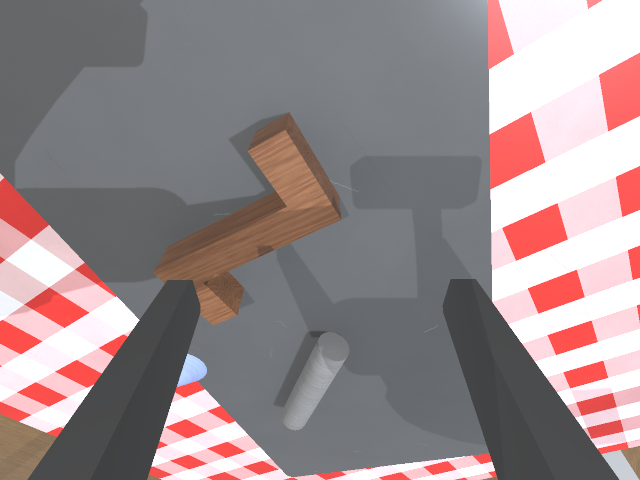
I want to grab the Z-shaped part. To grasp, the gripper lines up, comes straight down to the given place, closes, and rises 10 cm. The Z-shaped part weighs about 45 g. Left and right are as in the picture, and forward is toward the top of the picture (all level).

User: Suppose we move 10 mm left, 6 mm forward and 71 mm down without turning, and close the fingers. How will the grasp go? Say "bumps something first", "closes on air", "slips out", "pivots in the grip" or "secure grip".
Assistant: secure grip

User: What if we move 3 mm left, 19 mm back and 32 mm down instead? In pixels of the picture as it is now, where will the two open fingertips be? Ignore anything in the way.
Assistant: (220, 270) and (409, 269)

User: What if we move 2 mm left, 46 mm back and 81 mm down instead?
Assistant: (248, 249) and (385, 248)

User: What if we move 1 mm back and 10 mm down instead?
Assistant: (205, 274) and (437, 273)

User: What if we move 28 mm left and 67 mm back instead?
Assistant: (166, 399) and (350, 399)

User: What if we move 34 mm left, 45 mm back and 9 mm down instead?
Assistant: (145, 352) and (336, 352)

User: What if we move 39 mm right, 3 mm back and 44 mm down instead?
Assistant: (315, 226) and (504, 225)

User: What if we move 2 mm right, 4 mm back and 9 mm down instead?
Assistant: (213, 282) and (443, 281)
